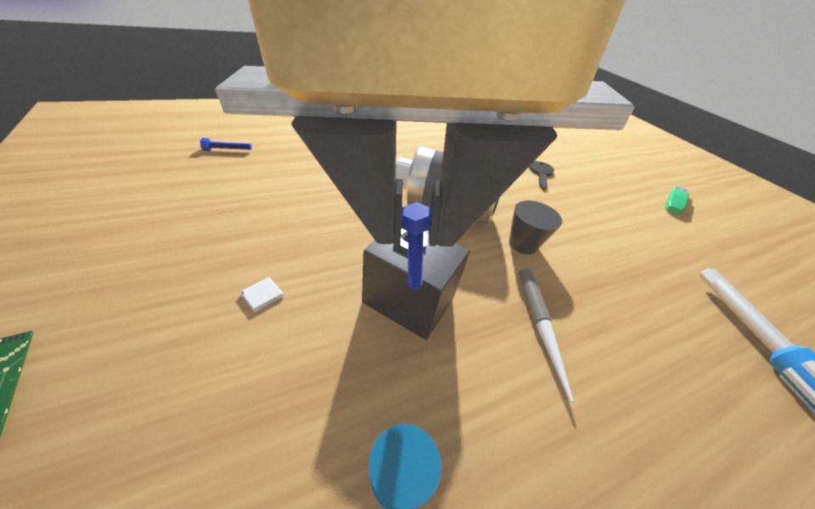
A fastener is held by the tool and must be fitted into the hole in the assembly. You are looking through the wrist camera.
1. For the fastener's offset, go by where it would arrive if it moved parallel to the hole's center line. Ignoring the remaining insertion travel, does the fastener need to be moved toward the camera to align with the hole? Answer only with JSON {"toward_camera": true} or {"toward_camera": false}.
{"toward_camera": false}

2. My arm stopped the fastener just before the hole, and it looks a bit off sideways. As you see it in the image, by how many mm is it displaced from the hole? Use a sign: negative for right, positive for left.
-5.7 mm

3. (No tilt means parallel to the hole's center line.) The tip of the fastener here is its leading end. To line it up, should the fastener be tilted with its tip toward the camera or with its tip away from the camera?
Tilt it 3° with its tip toward the camera.

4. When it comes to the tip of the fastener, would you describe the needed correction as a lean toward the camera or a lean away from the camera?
Toward

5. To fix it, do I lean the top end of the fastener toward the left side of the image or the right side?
Right side
